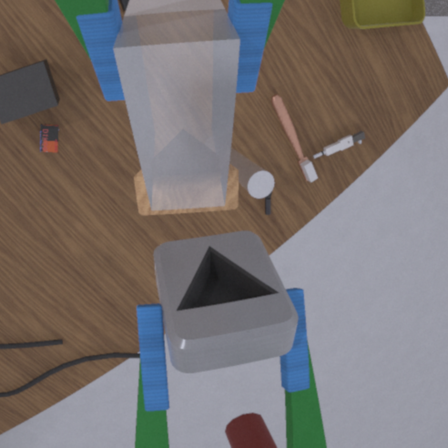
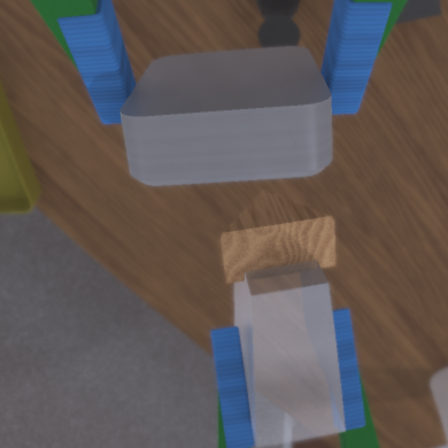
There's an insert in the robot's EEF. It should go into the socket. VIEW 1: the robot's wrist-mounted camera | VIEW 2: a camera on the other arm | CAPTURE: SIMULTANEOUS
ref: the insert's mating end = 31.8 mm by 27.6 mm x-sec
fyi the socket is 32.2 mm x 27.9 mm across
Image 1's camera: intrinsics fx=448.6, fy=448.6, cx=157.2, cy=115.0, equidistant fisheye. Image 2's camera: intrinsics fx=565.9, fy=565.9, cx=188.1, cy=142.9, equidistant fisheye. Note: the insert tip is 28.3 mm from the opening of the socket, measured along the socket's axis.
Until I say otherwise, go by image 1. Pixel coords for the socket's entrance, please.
[221, 281]

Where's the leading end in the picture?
[187, 196]

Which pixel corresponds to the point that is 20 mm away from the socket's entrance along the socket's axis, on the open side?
[222, 238]

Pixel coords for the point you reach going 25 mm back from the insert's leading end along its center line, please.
[183, 132]

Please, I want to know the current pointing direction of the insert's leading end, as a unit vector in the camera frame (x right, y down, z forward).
[0.09, 0.88, 0.46]

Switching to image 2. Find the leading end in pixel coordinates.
[271, 211]

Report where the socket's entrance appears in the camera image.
[232, 140]

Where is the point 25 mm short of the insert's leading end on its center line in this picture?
[277, 285]

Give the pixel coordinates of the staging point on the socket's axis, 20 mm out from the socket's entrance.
[238, 212]

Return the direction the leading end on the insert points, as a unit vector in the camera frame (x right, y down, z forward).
[-0.13, -0.95, -0.29]

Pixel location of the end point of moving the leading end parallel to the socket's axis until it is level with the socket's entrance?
[266, 117]

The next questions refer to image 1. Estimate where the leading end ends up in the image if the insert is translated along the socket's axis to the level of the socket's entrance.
[189, 258]

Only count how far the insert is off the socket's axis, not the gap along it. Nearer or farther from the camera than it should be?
farther

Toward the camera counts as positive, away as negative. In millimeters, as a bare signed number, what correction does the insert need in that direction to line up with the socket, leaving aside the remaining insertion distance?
13

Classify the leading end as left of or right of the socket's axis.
Left

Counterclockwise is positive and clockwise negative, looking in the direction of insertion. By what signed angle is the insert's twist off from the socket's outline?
-8°

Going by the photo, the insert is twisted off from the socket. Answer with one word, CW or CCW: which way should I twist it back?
CCW

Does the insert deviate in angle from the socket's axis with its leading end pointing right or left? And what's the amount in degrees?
1° right

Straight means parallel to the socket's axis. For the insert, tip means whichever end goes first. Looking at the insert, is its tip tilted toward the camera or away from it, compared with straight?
away

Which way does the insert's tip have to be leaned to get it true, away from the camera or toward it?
Toward
